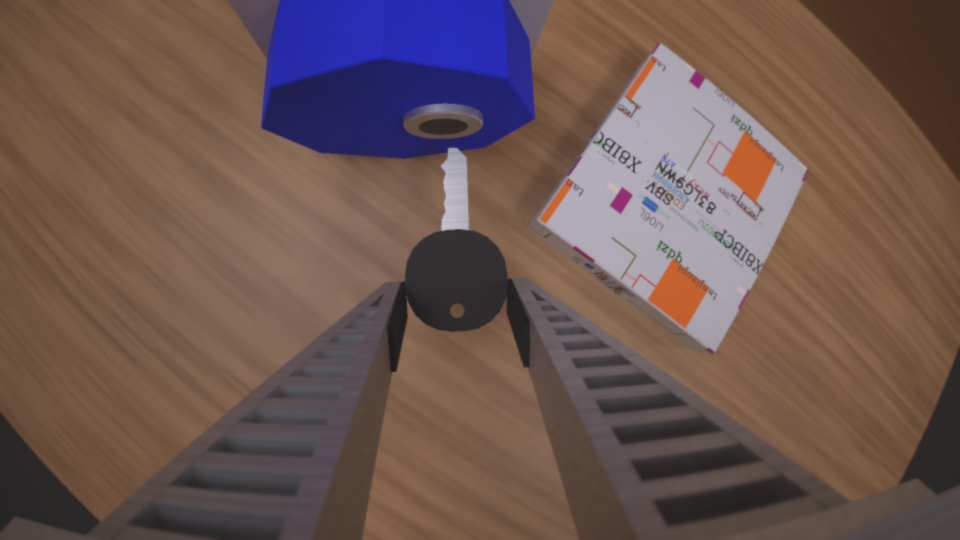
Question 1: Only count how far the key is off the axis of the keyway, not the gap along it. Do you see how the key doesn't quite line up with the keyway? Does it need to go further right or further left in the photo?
It needs to go further left.
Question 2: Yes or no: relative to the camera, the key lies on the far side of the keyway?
Yes
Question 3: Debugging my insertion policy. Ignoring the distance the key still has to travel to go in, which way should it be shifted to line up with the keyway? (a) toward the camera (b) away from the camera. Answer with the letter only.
a
